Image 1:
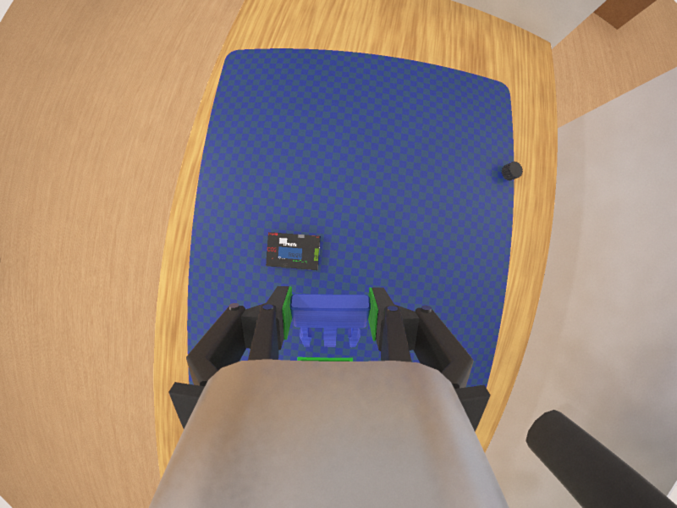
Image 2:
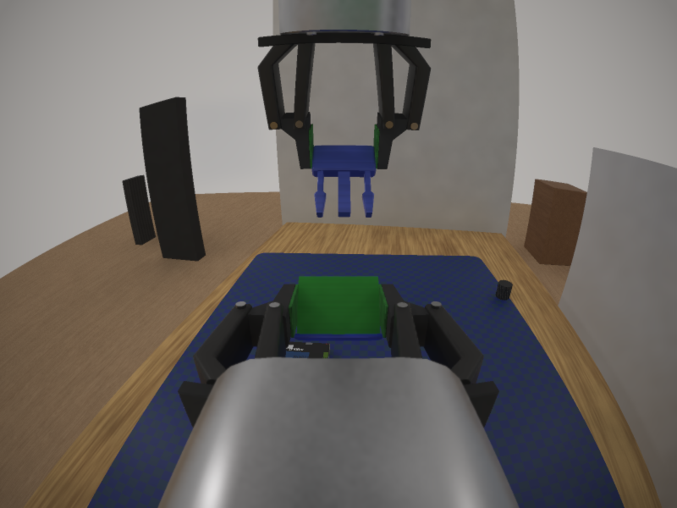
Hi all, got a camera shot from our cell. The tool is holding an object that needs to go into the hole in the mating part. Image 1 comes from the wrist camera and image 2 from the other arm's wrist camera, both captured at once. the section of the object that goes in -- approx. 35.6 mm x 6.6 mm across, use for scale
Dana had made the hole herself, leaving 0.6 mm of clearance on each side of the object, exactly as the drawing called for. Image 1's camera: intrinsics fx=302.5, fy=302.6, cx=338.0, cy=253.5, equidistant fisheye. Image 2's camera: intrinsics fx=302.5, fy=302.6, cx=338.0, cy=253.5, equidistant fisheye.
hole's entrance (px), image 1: (325, 364)
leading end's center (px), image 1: (329, 342)
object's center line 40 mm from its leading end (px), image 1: (330, 310)
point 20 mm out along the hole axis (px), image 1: (324, 354)
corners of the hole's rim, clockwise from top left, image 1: (300, 359), (350, 360), (350, 369), (299, 369)
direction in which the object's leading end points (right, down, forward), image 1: [-0.03, 0.66, 0.75]
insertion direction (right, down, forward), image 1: [-0.03, 0.66, 0.75]
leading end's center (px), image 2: (344, 214)
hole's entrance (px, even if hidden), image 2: (338, 279)
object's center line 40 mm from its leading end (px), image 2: (343, 159)
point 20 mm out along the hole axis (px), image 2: (338, 243)
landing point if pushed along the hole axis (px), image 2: (344, 279)
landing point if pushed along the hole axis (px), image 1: (329, 363)

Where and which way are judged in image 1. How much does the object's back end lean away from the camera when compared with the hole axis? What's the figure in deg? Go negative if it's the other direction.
0

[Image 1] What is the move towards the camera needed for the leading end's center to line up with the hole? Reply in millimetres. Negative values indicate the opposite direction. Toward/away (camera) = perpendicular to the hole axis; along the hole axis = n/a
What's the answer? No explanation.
1

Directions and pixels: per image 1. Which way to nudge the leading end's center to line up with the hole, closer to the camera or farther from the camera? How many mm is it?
closer, 1 mm

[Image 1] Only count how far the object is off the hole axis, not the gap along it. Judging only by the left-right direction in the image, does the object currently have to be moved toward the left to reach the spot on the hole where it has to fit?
Yes

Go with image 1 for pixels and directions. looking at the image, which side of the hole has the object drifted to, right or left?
right

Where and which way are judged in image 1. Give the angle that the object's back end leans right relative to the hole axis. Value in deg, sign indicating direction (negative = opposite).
0
